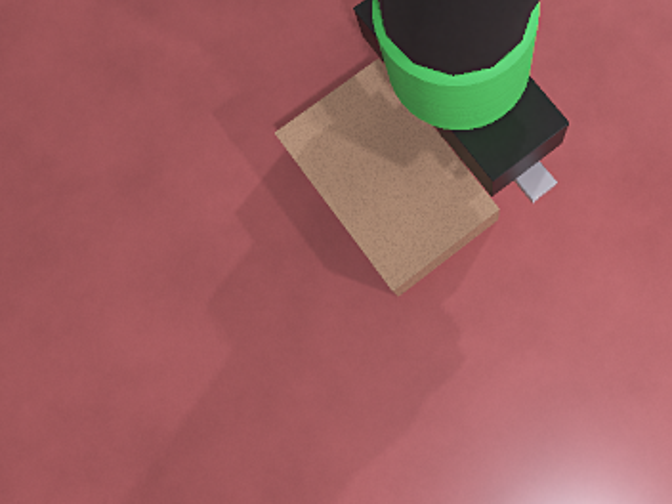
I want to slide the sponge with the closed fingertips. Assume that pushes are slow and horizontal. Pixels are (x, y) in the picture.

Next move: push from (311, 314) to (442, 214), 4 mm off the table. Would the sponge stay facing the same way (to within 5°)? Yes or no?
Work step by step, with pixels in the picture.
In the picture, it goes mostly right.
The center of mass is at (388, 177). Projected to the push's height, it's at (390, 181).
The push's line passes below the center of mass.
Pushing right, below the center of mass, turns it counterclockwise.
Answer: No
